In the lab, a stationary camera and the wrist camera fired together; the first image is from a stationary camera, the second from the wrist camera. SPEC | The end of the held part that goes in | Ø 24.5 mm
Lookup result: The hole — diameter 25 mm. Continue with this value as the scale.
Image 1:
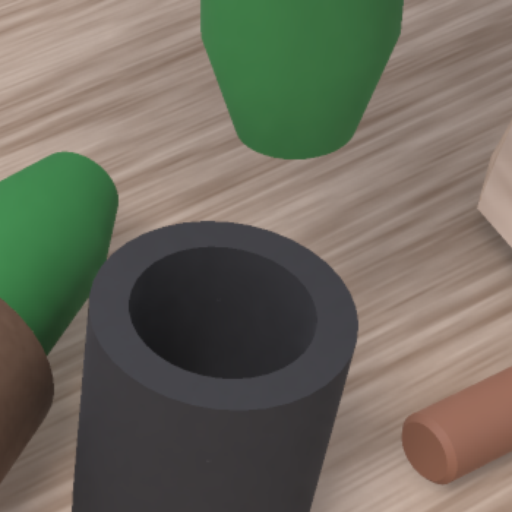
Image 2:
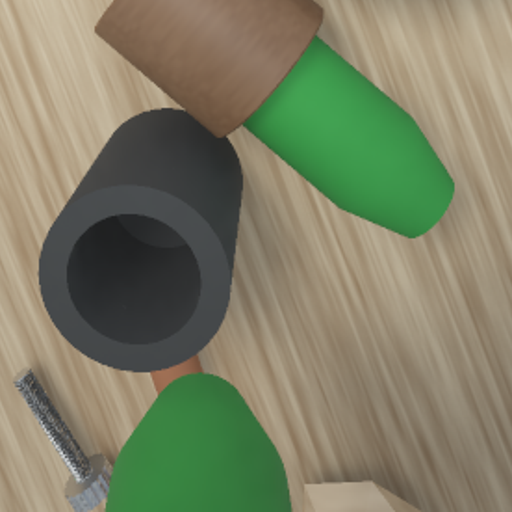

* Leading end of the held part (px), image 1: (295, 125)
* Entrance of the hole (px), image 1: (222, 310)
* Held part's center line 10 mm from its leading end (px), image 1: (298, 59)
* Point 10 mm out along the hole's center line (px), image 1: (232, 255)
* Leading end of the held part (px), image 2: (199, 422)
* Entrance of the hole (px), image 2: (133, 279)
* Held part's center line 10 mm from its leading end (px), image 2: (199, 468)
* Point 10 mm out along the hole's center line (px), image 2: (121, 312)
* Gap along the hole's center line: 18.1 mm
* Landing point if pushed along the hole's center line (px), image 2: (210, 347)
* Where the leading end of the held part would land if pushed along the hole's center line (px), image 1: (274, 227)

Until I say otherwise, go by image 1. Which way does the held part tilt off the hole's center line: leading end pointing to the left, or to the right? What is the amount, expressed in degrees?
7.3° right

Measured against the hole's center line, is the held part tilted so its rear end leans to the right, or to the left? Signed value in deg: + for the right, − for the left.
-7.3

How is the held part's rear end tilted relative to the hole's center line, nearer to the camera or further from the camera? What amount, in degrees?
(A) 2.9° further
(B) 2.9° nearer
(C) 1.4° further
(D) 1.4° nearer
A

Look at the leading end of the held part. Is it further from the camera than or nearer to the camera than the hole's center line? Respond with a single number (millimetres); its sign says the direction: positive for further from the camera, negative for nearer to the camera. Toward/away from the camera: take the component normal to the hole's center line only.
18.1

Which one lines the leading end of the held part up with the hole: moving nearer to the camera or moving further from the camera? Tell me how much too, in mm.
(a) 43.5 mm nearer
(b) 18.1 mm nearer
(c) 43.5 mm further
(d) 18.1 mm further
b

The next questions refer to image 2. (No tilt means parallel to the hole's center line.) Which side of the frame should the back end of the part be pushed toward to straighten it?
Left

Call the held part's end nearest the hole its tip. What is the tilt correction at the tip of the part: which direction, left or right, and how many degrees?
Right, 4.4°
